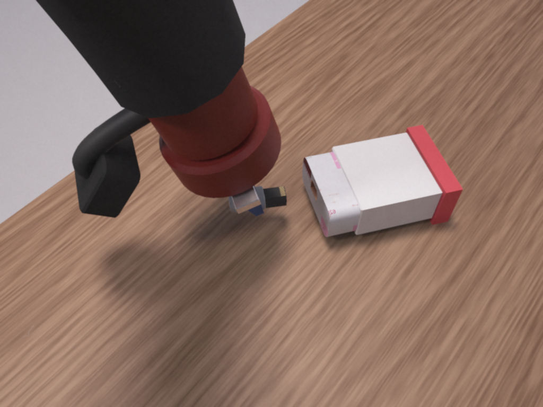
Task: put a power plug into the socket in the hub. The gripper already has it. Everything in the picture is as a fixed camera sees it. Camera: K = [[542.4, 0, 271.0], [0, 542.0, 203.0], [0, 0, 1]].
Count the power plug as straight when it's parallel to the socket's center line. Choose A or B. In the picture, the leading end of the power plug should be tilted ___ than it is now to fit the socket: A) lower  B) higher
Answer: B
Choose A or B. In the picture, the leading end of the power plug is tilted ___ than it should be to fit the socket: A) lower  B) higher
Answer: A
